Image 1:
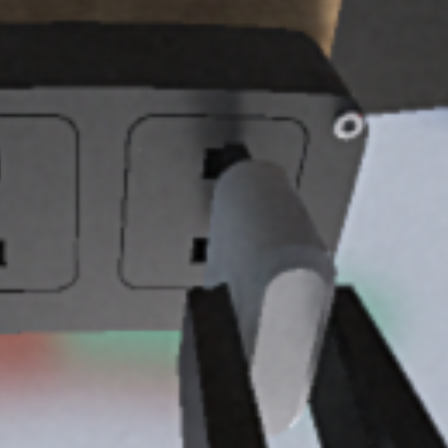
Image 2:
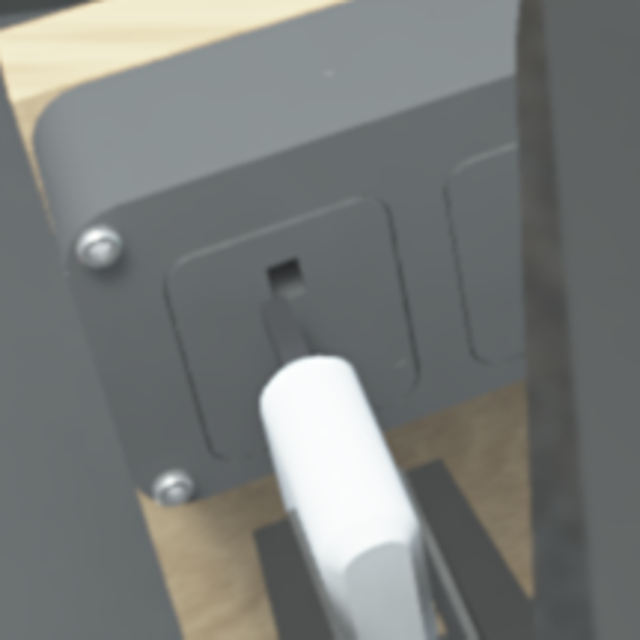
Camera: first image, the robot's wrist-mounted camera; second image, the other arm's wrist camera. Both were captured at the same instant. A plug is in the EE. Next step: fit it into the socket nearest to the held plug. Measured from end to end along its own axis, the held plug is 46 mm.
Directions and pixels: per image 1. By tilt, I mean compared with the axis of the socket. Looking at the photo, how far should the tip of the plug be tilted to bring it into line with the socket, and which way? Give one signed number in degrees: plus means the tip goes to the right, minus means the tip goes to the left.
2°
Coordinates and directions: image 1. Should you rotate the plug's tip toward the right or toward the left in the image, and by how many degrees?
Toward the right, 2°
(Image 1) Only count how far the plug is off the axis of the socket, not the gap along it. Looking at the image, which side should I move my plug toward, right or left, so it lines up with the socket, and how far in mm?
Left, 3.5 mm
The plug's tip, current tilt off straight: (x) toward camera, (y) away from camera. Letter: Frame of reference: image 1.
y
